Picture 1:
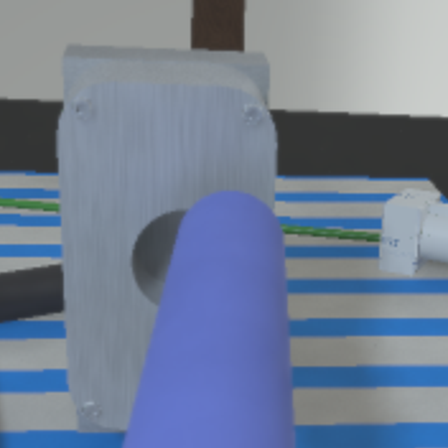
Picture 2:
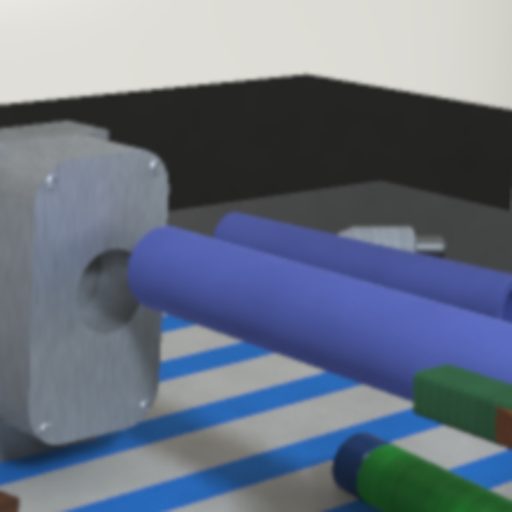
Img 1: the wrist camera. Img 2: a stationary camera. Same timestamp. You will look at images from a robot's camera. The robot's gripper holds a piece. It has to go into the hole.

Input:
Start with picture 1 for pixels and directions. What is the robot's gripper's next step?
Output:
Tilt the piece's tail end 4.4 degrees right and 2.4 degrees to the far side, pivoting on its leading end. Shift the piece 11 mm left and 6 mm to the far side. Then push it straight in.
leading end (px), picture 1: [230, 244]
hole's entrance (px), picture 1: [185, 263]
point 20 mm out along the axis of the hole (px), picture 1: [187, 292]
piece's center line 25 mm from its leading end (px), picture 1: [227, 278]
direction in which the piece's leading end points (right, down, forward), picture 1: [-0.03, -0.44, 0.90]
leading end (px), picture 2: [162, 267]
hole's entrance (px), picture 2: [110, 291]
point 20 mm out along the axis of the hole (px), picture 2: [158, 308]
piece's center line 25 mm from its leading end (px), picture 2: [219, 286]
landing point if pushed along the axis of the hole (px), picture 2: [137, 260]
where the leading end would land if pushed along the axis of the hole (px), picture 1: [228, 230]
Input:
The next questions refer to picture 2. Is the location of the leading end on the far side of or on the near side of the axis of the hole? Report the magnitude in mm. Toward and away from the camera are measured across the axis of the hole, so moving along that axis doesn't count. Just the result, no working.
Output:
far side, 6 mm
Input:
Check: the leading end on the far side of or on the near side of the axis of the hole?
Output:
far side
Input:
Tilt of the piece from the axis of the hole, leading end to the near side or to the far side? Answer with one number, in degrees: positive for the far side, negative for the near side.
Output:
5.0
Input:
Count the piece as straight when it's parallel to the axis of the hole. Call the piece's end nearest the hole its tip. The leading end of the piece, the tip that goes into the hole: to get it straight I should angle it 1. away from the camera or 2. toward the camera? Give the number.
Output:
2
